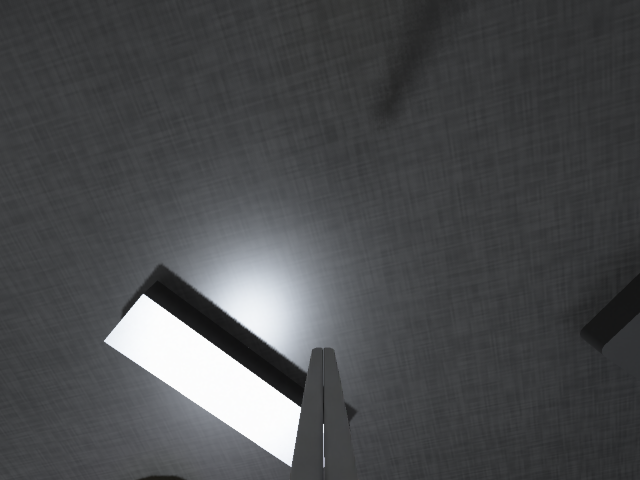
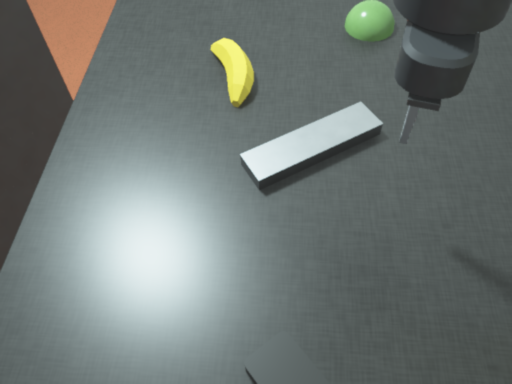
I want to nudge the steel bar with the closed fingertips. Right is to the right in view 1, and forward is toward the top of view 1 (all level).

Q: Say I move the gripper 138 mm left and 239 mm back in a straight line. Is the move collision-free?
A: Yes.
